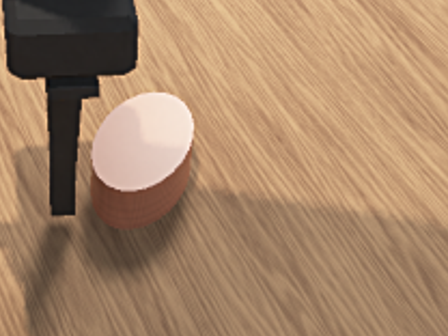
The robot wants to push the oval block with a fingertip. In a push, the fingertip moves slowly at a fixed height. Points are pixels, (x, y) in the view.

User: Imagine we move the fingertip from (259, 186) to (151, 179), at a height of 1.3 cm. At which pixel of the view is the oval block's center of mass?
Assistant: (142, 158)

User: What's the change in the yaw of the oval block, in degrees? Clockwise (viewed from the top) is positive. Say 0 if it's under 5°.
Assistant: 24
